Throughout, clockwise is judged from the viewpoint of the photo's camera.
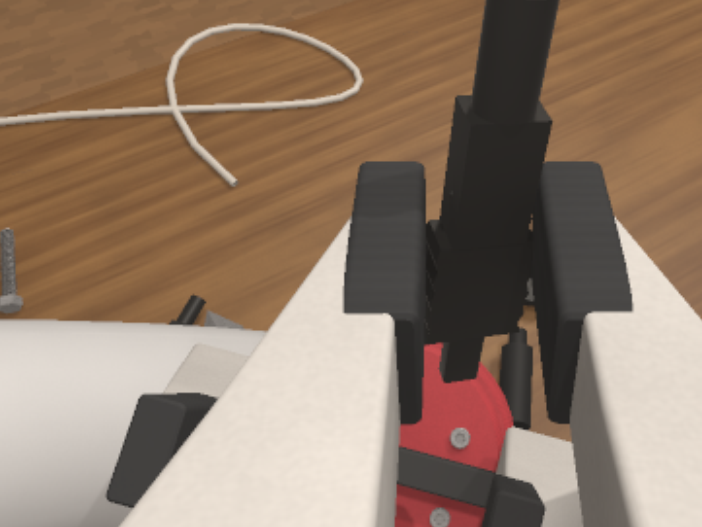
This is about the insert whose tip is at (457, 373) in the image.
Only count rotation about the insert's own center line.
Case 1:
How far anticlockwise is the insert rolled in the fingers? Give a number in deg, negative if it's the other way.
15

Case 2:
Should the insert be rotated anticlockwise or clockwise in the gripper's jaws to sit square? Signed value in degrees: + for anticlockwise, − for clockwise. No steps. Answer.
-15
